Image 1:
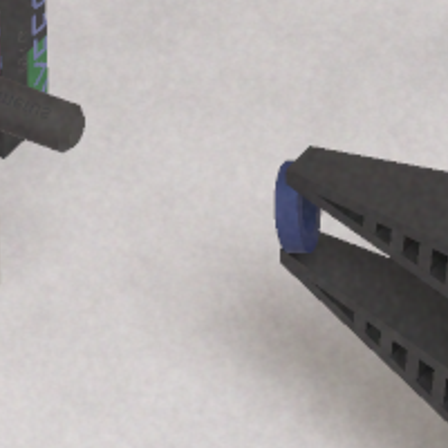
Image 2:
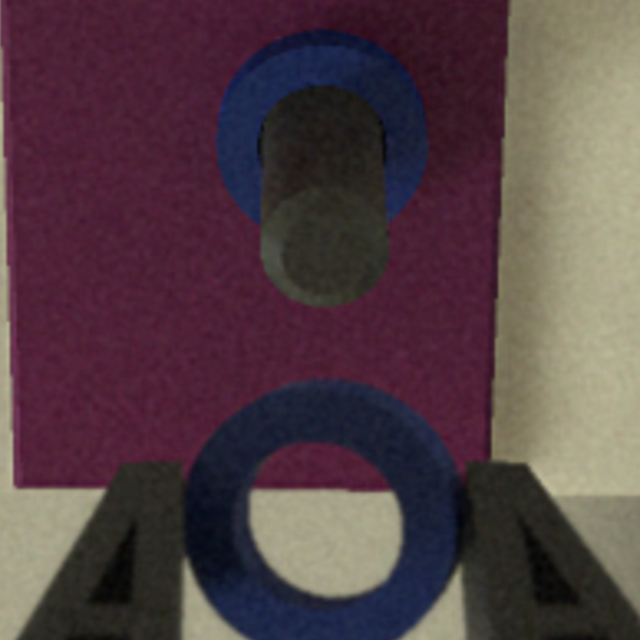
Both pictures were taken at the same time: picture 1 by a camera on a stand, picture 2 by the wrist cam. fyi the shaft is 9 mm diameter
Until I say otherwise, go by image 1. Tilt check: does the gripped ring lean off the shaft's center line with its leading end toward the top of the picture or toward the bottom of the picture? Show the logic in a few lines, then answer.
Leading end at [286, 206]
10 mm back along its center line: [342, 205]
If it were straight, that would be at [338, 225]
The difference has a component of 20.0 px toward the top of the picture
At about 5.83 px/mm, that's 20.0 / 5.83 = 3.4 mm
Its back end leans asin(3.4 / 10) = 20° that way, so its leading end points toward the bottom of the picture
Final answer: Down
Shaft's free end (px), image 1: [77, 131]
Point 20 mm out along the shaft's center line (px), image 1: [179, 168]
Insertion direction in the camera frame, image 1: [-0.90, -0.33, 0.28]
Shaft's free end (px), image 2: [325, 255]
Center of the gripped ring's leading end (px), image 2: [332, 513]
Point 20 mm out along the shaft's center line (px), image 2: [328, 370]
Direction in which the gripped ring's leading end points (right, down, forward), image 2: [0.25, -0.17, 0.95]
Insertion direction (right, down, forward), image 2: [0.02, -0.43, 0.90]
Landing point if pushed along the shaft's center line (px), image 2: [325, 255]
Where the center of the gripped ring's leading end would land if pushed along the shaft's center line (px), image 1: [77, 131]

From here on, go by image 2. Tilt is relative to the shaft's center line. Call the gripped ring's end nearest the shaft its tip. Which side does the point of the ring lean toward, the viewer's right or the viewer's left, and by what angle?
The viewer's right, 13°

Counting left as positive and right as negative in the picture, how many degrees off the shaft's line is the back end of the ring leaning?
13°
